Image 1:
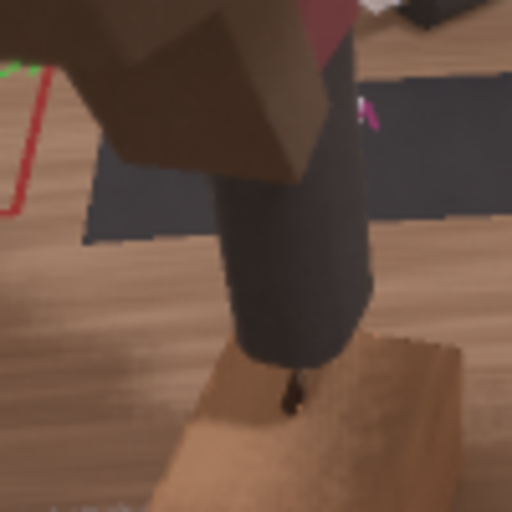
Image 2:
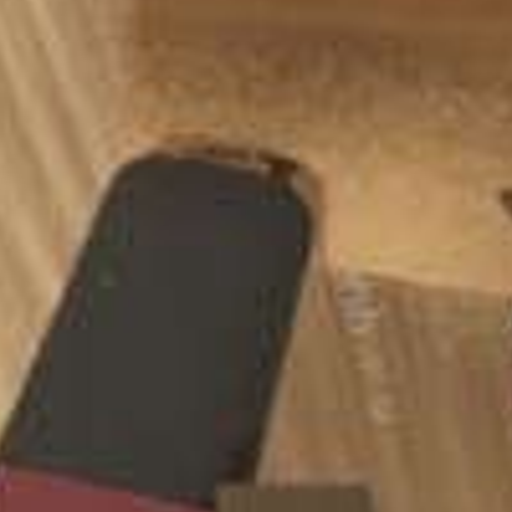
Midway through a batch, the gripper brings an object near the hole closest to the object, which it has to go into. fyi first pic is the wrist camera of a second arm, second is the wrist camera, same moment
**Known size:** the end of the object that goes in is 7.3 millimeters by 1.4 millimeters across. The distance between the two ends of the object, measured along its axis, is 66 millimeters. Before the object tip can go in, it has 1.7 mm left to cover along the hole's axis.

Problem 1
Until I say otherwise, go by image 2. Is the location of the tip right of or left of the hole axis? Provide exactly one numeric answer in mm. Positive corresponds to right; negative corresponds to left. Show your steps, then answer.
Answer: Tip at [228, 162], hole at [250, 167]
Gap along the axis ≈ 1.7 mm
Pushed straight in, it lands at [232, 150]
Its miss has a component of 22.2 px left
Scale that way ≈ 11.77 px/mm
Offset = 22.2 / 11.77 = 1.9 mm
So: -1.9

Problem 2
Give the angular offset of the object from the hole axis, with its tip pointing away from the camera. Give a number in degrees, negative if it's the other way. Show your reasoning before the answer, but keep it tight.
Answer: Tip at [228, 162]
30 mm back along its center line: [146, 407]
If it were straight, that would be at [143, 406]
The difference has a component of 0.3 px toward the camera
At about 9.81 px/mm, that's 0.3 / 9.81 = 0.0 mm
Its back end leans asin(0.0 / 30) = 0° that way
So: 0
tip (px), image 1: [312, 368]
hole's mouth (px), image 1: [296, 387]
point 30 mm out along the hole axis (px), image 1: [267, 175]
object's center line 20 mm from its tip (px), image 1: [295, 232]
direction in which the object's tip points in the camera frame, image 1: [-0.01, 0.61, 0.79]
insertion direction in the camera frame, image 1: [-0.01, 0.62, 0.78]
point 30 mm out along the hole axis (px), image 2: [170, 409]
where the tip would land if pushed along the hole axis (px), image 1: [314, 378]
